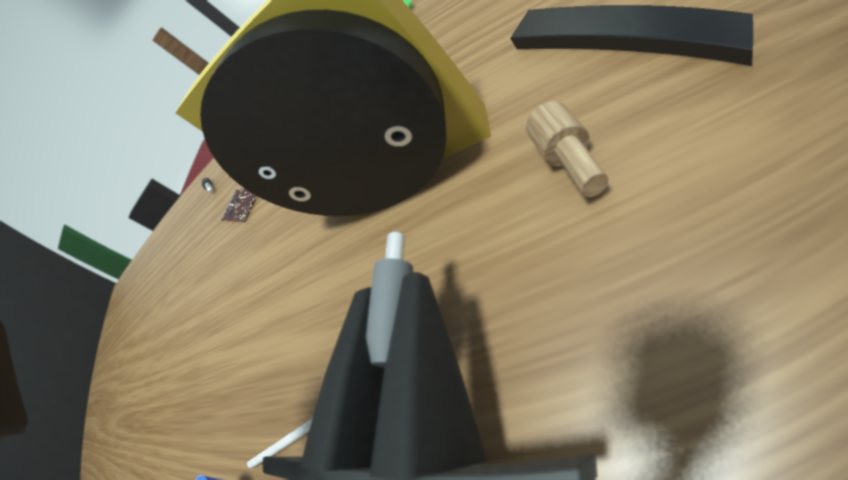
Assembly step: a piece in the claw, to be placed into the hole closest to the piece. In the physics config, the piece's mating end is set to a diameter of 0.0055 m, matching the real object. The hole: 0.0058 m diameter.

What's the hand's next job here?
Tilt the piece's tail end 3.0° right, pivoting on its tip. Shift the piece 1 mm left. Then push it straight in.
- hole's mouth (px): (398, 136)
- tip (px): (396, 234)
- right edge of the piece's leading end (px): (402, 235)
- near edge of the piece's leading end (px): (396, 231)
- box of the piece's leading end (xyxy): [390, 231, 402, 238]
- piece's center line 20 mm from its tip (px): (391, 296)
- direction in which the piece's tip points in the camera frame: [0.04, -0.86, 0.50]

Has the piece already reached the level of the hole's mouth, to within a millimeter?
no
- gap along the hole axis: 44 mm
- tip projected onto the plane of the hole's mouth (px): (400, 135)
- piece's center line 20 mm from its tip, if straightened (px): (395, 295)
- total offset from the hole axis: 1 mm
